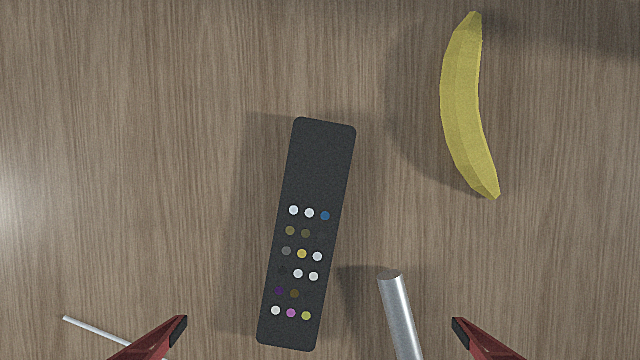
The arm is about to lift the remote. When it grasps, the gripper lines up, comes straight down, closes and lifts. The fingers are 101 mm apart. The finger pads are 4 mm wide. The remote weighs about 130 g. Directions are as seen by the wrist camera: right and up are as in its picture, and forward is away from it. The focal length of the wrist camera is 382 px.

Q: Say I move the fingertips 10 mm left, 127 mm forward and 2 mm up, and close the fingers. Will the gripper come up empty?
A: Yes

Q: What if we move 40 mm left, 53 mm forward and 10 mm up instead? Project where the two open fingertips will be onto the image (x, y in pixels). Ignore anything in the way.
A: (145, 263) and (338, 264)

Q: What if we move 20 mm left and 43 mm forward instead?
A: (177, 288) and (381, 290)

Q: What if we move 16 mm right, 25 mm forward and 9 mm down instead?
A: (241, 319) and (467, 321)
